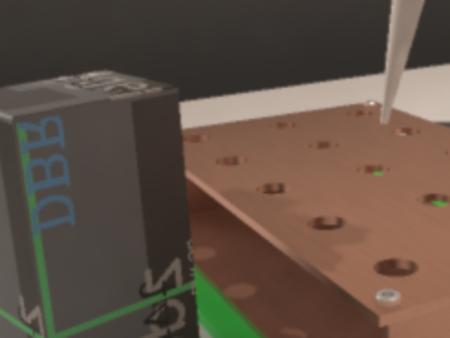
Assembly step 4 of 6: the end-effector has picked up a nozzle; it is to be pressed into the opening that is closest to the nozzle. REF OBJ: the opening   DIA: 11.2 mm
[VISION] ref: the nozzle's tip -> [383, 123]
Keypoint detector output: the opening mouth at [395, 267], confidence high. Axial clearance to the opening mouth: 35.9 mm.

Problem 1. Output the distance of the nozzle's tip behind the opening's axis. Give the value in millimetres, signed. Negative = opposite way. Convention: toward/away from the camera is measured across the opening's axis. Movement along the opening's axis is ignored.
1.4

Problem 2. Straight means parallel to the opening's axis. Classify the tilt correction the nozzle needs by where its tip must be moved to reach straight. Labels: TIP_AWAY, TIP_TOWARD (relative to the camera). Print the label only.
TIP_AWAY

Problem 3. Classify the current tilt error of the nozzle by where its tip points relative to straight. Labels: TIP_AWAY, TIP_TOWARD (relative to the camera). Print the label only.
TIP_TOWARD

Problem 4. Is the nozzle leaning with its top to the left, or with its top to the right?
Top to the right

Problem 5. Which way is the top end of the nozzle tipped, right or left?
It's tipped right.

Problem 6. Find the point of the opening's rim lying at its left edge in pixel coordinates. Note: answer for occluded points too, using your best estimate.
[373, 267]

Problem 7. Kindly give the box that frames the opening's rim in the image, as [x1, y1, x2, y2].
[373, 258, 418, 277]

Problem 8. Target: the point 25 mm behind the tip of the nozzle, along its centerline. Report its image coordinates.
[404, 17]

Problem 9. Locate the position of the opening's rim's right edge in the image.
[418, 267]

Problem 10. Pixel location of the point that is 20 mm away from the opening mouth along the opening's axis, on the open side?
[395, 190]

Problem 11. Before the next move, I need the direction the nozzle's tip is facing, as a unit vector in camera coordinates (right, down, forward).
[-0.19, 0.98, 0.05]

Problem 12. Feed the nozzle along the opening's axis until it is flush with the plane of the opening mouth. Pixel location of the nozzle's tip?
[385, 265]

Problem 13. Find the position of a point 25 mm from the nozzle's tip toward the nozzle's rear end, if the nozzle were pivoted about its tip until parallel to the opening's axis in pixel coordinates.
[382, 15]
